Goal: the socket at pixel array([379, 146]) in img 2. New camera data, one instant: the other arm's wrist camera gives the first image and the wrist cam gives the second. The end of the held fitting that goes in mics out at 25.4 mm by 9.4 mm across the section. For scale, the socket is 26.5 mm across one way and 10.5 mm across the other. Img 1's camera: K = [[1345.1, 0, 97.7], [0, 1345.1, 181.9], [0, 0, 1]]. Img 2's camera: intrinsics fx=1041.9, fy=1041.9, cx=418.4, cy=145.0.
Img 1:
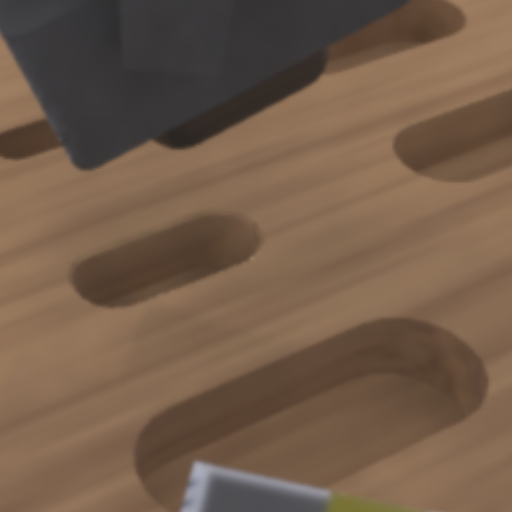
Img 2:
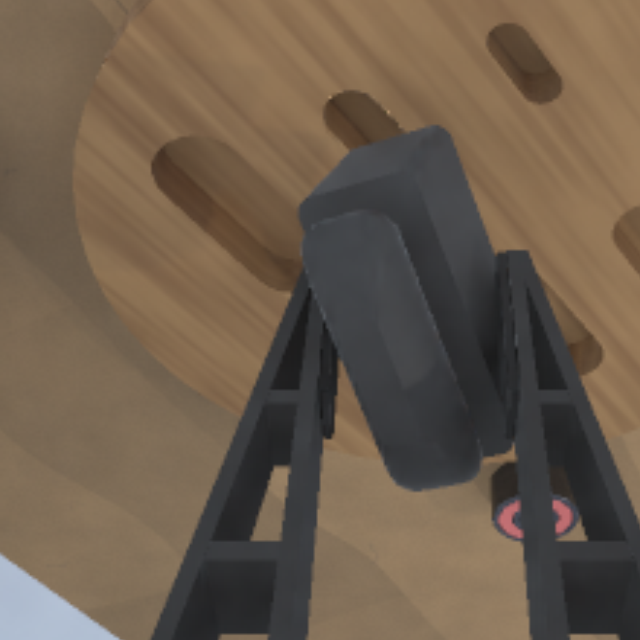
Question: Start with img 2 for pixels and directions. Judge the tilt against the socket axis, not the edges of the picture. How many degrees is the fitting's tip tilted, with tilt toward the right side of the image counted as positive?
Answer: 13°

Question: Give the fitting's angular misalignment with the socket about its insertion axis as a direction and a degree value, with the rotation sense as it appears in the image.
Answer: clockwise 12 deg

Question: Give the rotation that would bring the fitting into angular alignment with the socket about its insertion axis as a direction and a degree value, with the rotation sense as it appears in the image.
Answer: anticlockwise 12 deg

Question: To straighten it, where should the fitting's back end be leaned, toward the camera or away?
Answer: It should be leaned away from the camera.

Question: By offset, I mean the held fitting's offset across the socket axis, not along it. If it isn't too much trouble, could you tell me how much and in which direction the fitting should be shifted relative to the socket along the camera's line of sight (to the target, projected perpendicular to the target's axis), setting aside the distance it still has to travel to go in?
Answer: 7.7 mm toward the camera

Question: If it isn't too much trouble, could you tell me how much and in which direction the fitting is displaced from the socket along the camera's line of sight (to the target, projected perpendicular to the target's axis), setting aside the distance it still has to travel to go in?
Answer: 7.7 mm away from the camera

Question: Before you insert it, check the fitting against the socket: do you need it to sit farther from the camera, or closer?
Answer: Closer

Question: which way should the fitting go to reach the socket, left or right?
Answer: left

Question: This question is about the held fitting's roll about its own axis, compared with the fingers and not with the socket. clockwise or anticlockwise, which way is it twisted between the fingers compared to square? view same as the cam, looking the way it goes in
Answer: anticlockwise
